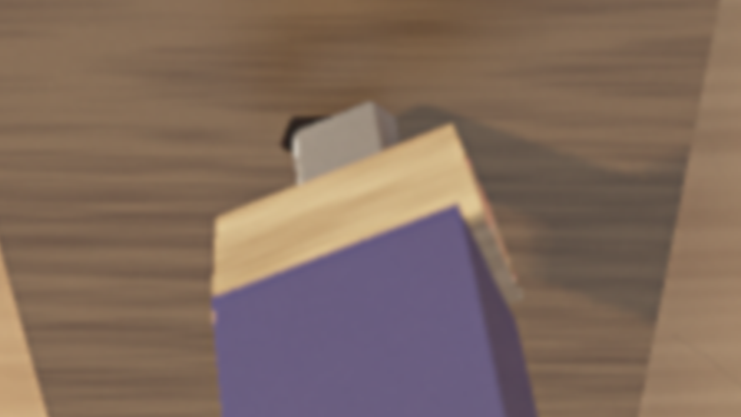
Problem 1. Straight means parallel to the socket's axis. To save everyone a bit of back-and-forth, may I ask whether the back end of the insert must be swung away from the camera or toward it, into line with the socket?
Toward
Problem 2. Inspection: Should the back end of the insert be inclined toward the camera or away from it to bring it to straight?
The back end should be inclined 7.3° toward the camera.
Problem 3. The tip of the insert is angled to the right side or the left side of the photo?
It is angled to the left side.
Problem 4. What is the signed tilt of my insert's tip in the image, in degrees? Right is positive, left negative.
-8.2°
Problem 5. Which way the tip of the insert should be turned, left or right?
It should be turned to the right.
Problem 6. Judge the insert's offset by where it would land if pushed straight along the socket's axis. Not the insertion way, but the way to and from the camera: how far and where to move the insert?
2.7 mm farther from the camera
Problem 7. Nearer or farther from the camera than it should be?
nearer
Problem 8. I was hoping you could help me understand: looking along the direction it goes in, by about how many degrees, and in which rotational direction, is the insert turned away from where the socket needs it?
21.7° counterclockwise
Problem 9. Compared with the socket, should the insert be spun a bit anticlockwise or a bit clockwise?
clockwise
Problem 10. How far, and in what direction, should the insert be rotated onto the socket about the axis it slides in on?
21.7 degrees clockwise
